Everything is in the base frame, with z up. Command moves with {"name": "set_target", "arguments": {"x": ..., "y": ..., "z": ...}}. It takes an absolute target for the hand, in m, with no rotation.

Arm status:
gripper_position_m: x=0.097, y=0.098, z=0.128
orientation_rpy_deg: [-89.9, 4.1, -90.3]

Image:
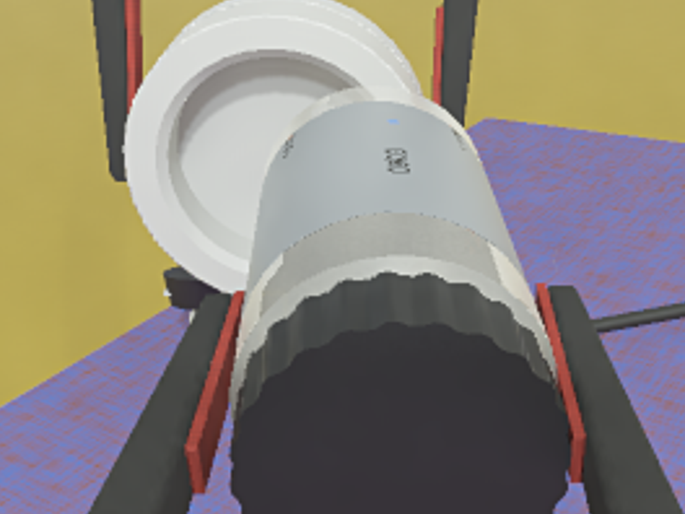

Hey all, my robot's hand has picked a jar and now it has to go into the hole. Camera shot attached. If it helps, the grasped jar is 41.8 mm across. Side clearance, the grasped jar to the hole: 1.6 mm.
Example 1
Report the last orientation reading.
[-89.9, 4.1, -90.3]
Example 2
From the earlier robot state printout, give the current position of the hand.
x=0.097, y=0.098, z=0.128
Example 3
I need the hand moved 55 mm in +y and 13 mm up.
{"name": "set_target", "arguments": {"x": 0.097, "y": 0.153, "z": 0.141}}
